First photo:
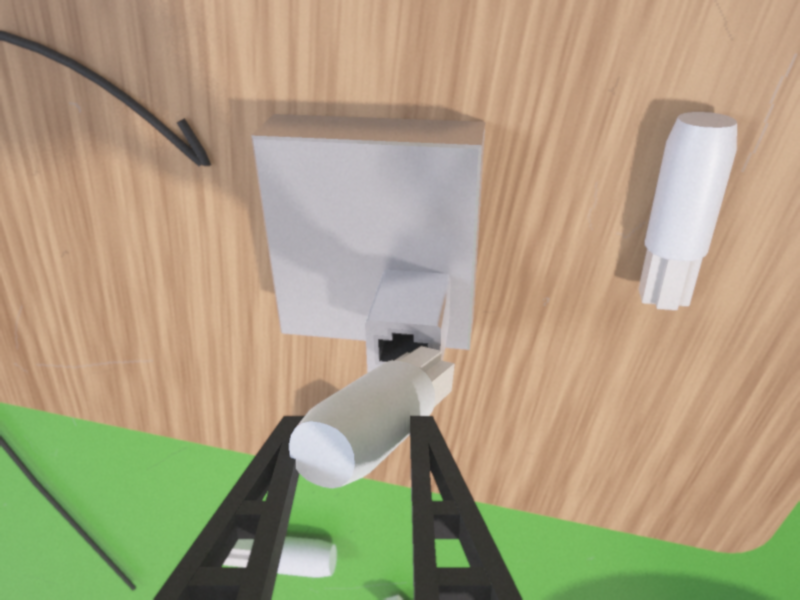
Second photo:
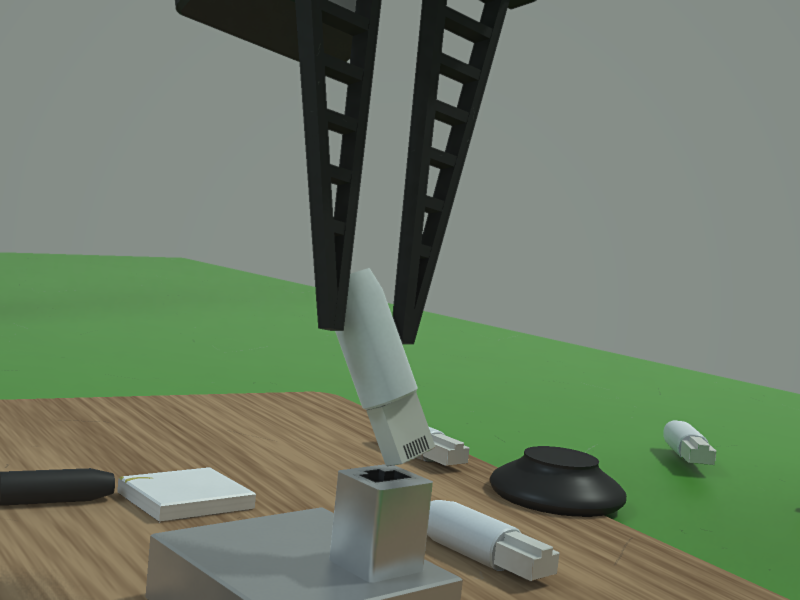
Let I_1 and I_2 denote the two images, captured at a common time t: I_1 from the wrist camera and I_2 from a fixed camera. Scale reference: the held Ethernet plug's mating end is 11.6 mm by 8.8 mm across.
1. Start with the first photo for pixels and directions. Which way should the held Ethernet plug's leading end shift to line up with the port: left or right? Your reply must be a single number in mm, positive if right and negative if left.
-7
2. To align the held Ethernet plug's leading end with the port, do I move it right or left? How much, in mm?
7 mm left
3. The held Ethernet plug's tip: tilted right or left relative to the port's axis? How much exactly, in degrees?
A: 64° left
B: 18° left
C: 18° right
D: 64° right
C
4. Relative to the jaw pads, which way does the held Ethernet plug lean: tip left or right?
Right
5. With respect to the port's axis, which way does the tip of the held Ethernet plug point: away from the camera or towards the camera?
Away
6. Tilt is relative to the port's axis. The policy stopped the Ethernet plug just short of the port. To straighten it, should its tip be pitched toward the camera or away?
Its tip should be pitched toward the camera.
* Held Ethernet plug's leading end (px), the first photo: (429, 371)
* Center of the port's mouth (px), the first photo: (403, 352)
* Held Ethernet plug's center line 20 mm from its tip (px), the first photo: (393, 399)
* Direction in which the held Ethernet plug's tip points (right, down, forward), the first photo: [0.41, -0.18, 0.90]
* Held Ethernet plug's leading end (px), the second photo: (411, 457)
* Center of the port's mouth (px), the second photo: (385, 476)
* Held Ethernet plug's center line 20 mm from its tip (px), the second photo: (384, 381)
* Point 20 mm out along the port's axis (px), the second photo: (393, 396)
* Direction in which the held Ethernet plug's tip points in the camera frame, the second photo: [0.33, 0.94, 0.00]
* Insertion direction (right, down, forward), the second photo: [-0.10, 0.99, 0.11]
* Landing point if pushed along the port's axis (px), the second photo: (409, 474)
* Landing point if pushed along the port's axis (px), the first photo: (431, 358)
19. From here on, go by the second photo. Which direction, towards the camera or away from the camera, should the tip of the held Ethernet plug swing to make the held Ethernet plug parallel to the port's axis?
Away
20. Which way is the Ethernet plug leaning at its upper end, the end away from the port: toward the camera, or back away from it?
Back away from it
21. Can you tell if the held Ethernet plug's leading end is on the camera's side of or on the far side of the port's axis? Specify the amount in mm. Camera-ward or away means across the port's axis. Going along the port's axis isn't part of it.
4 mm to the far side
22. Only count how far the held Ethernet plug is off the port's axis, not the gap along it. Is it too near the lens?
No
